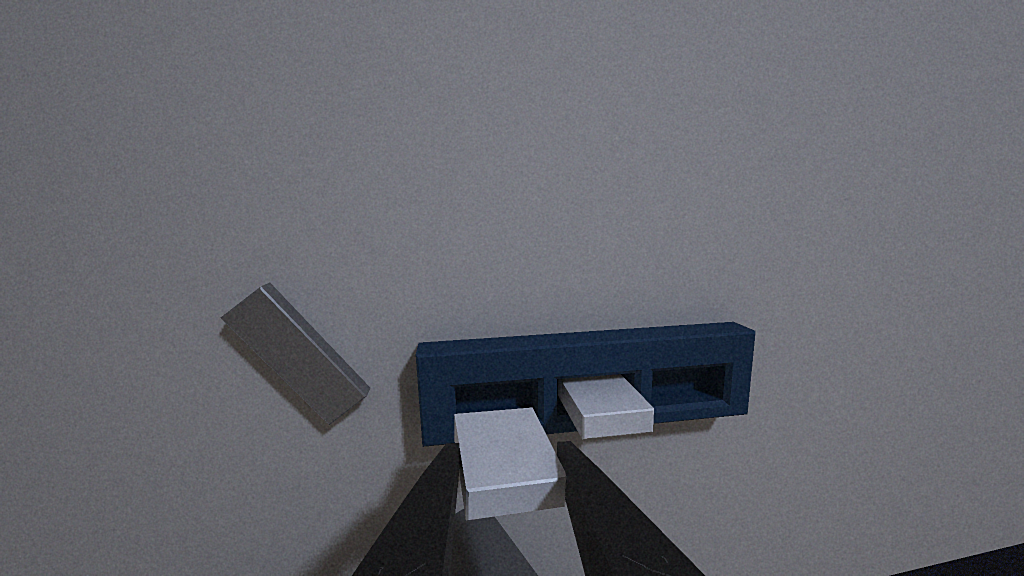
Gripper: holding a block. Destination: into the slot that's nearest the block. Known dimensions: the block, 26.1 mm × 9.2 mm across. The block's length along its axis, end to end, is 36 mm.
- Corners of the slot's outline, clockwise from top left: [454, 389], [538, 382], [539, 419], [456, 427]

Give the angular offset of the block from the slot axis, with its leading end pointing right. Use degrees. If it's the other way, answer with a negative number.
-3.7

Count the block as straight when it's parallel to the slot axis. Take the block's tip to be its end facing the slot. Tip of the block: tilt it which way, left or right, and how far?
3.7° to the right
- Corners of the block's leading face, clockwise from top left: [456, 414], [530, 408], [529, 429], [455, 436]
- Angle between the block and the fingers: 10.0 degrees

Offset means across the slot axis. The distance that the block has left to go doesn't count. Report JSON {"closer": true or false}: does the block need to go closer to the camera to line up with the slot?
{"closer": false}

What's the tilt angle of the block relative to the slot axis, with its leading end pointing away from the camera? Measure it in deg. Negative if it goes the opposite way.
-3.6

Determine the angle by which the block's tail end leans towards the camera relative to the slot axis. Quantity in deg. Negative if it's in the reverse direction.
-3.6

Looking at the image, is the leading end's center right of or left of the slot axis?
Left

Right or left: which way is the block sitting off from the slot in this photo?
left
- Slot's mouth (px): [497, 405]
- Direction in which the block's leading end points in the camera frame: [-0.22, -0.24, 0.94]

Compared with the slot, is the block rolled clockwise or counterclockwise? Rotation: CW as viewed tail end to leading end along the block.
Clockwise

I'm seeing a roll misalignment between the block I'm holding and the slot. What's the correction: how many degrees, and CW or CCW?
2.9° CCW
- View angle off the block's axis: 32.9 degrees
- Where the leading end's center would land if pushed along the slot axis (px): [488, 393]
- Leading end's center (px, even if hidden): [493, 422]
